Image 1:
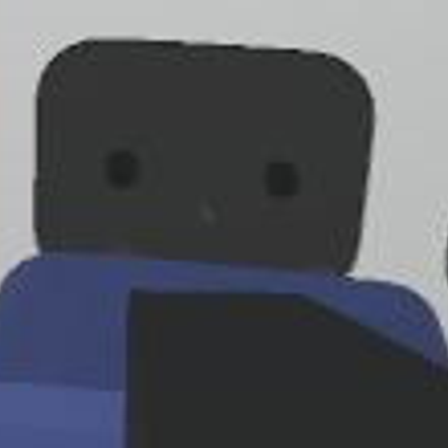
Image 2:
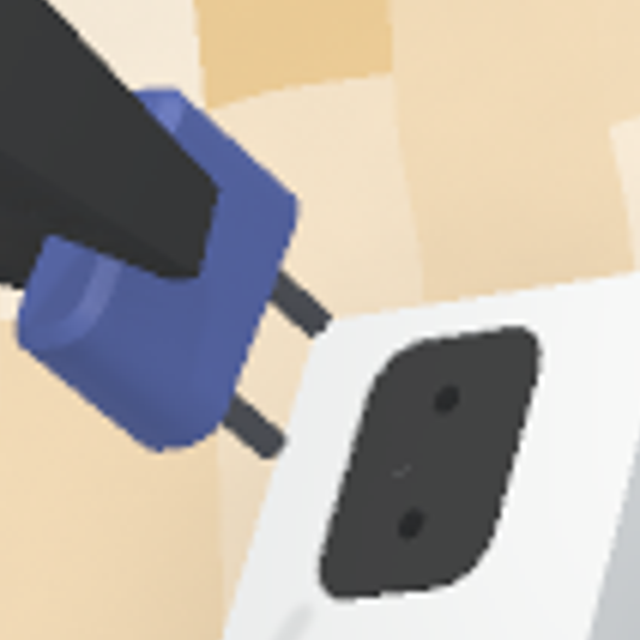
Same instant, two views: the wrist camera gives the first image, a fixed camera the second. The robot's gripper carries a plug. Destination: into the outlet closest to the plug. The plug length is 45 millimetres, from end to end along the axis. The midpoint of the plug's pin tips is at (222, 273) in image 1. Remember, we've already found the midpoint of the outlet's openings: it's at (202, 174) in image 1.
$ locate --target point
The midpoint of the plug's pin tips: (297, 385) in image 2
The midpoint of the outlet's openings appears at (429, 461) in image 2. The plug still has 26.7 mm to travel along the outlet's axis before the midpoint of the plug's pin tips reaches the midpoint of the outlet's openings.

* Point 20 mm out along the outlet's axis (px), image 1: (207, 237)
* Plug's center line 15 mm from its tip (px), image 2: (231, 328)
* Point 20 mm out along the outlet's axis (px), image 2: (338, 397)
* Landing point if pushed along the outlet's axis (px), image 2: (420, 471)
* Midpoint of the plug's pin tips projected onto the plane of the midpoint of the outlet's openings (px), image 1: (213, 184)
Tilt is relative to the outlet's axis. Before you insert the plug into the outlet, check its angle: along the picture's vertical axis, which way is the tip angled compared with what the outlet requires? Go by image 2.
Down
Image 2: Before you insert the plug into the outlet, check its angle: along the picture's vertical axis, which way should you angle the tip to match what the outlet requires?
Up
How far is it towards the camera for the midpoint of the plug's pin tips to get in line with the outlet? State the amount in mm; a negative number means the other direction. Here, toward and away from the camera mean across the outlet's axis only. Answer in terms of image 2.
0
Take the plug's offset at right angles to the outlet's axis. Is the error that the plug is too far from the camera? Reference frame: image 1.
Yes
